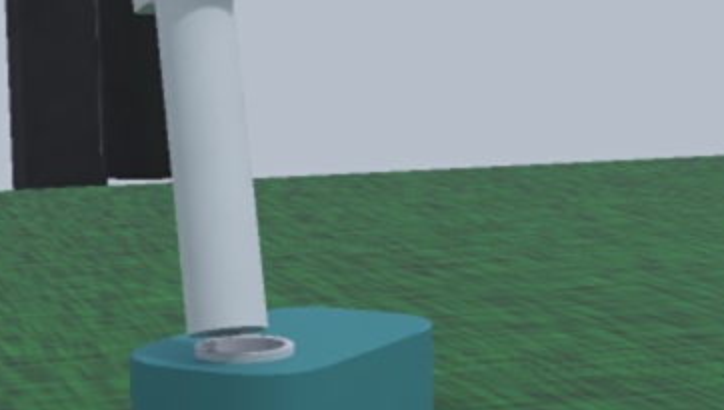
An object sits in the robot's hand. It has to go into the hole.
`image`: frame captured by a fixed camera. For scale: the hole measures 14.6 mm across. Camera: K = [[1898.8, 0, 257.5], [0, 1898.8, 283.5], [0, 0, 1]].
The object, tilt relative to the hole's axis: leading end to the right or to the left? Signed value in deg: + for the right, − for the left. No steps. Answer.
4.5
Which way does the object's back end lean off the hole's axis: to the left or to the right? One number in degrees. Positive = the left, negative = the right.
4.5
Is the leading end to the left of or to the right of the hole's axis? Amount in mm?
2.7 mm left
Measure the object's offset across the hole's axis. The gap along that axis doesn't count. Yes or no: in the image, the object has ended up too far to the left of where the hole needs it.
Yes
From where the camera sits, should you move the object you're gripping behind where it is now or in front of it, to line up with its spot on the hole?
Behind
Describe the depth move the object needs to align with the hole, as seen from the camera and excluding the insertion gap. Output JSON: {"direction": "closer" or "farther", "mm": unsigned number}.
{"direction": "farther", "mm": 6.5}
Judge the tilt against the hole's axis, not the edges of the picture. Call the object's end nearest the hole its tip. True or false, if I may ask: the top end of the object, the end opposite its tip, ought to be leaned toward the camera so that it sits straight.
True
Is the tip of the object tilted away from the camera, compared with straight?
No
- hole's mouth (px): (244, 344)
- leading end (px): (227, 332)
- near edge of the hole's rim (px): (244, 352)
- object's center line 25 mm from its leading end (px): (213, 189)
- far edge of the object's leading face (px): (229, 336)
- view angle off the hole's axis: 79.0 degrees
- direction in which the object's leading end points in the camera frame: [0.10, 0.98, -0.14]
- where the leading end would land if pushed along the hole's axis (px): (228, 352)
